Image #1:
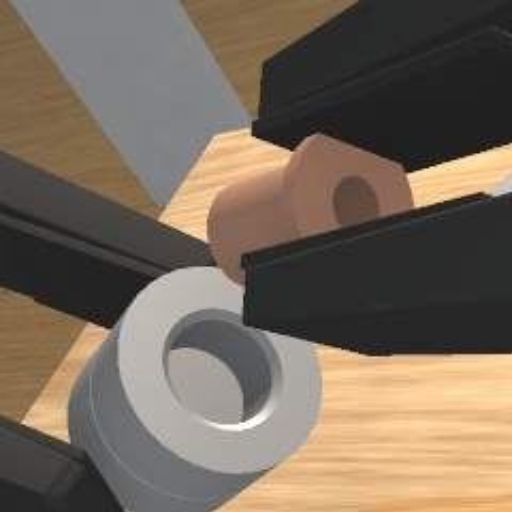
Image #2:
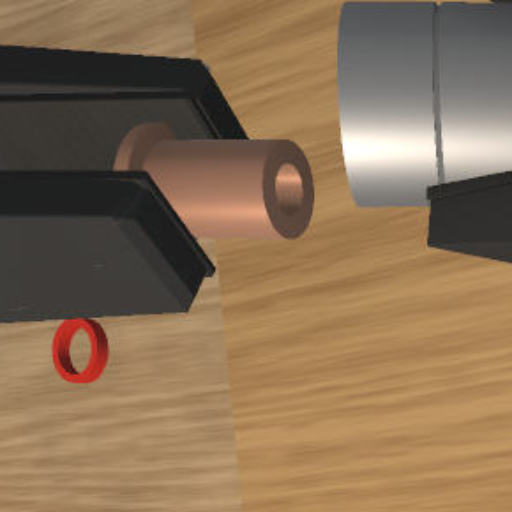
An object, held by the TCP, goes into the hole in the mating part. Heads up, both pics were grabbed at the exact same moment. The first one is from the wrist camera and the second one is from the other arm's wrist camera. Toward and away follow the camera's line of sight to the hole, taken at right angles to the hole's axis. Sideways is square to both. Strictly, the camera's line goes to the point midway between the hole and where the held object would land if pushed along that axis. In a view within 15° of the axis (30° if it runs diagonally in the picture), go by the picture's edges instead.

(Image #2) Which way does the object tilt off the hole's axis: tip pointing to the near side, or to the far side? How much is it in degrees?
19 deg to the near side
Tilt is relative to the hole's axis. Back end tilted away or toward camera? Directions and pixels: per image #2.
away
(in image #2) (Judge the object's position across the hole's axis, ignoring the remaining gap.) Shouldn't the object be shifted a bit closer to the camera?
No
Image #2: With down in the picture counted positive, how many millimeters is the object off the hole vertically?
10.4 mm
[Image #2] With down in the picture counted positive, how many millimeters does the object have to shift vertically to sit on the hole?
-10.4 mm
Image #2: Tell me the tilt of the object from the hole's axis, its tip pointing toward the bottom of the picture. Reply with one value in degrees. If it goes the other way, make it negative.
0
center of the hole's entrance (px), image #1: (224, 369)
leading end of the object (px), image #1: (251, 235)
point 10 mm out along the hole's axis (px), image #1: (255, 338)
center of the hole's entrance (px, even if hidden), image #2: (354, 107)
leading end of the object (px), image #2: (289, 189)
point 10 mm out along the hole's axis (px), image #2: (278, 107)
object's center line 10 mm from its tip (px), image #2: (220, 189)
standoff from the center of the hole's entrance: 7.4 mm
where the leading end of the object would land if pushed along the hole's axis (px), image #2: (348, 189)
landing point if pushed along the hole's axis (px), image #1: (228, 262)
